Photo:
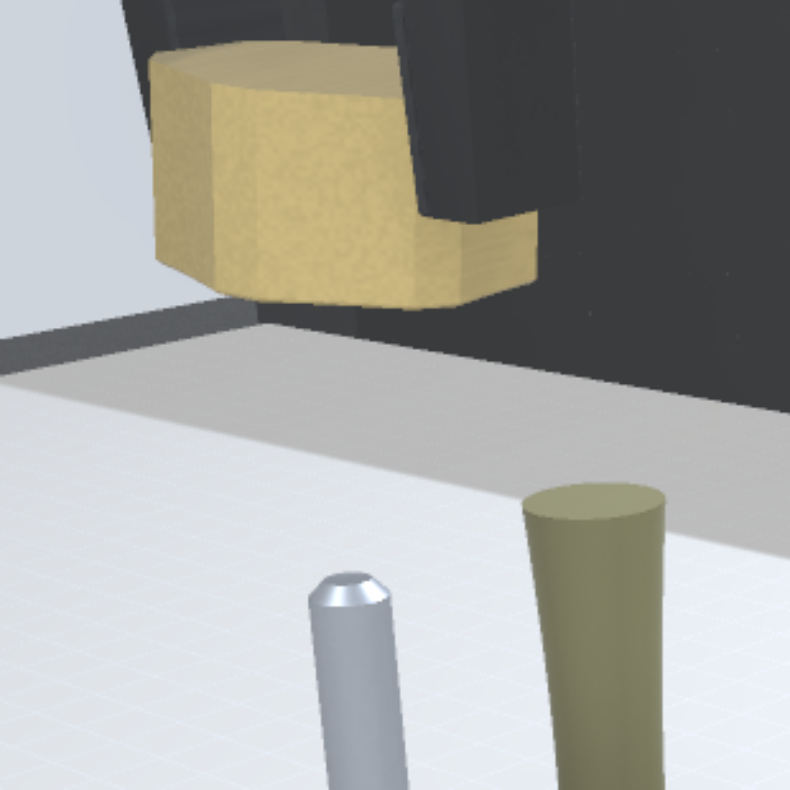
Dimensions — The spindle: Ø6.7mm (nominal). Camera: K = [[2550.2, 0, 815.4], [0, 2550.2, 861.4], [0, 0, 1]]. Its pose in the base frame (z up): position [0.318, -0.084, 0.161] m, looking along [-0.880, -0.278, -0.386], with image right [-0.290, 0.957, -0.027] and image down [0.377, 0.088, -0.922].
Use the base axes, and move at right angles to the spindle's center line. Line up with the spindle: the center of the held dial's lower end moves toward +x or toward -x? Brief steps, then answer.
Move to the right ≈ -2.6 mm, along [-0.46, 0.89, 0.00]
Move further from the camera ≈ -1.6 mm, along [-0.89, -0.46, 0.00]
x: -2.6 × -0.46 + -1.6 × -0.89 = 2.6 mm
So: +x
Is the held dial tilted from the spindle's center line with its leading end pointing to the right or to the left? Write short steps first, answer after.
Leading end at [349, 267]
10 mm back along its center line: [349, 138]
If it were straight, that would be at [336, 137]
The difference has a component of 12.3 px to the right
At about 13.05 px/mm, that's 12.3 / 13.05 = 0.9 mm
Its back end leans asin(0.9 / 10) = 5° that way, so its leading end points to the left
So: left
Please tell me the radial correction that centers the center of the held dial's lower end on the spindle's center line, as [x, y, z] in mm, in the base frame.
[2.6, -1.5, 0.0]
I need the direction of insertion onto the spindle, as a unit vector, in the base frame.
[0.00, 0.00, -1.00]
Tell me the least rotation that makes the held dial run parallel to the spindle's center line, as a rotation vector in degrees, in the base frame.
[6, 0, 0]
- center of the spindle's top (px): [347, 578]
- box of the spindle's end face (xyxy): [323, 572, 371, 585]
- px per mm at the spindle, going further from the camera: 3.3
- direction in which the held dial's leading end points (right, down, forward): [-0.07, 0.91, 0.41]
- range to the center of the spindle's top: 21.4 cm
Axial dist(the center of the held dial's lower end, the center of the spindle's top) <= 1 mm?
no
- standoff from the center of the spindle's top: 24.9 mm
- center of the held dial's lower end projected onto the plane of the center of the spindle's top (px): [378, 571]
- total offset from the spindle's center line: 3.0 mm
